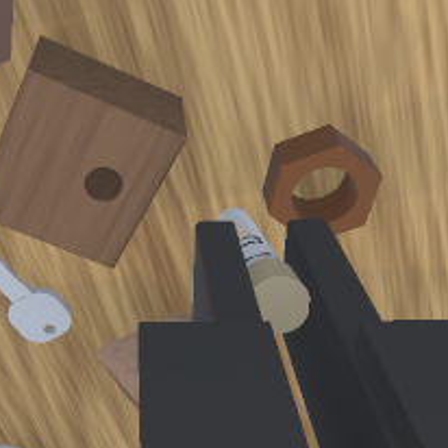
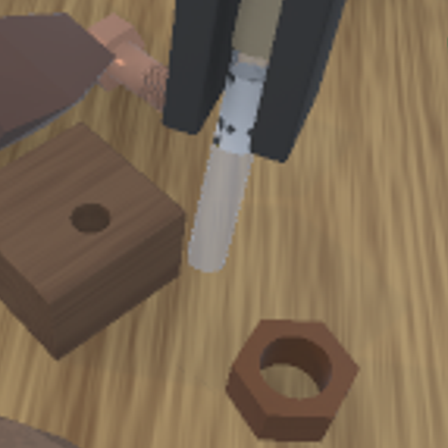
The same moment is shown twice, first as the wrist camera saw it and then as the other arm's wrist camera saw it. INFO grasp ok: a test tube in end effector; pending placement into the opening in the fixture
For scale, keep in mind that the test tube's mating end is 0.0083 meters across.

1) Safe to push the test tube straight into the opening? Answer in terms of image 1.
Not yet. Tilt the test tube's back end 18° further from the camera, pivoting on its tip. Shift the test tube 30.5 mm to the left and 9.5 mm nearer to the camera. Then slide it straight in.
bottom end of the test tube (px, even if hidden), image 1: (233, 224)
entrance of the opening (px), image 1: (103, 185)
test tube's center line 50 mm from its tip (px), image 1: (270, 289)
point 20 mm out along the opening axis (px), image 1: (100, 227)
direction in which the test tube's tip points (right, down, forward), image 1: [0.10, -0.28, 0.95]
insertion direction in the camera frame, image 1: [0.09, -0.56, 0.82]
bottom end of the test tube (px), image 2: (205, 261)
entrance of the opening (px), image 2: (90, 217)
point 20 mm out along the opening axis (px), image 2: (88, 156)
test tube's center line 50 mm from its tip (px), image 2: (261, 34)
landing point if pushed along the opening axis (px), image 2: (202, 281)
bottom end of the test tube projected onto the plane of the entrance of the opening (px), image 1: (230, 208)
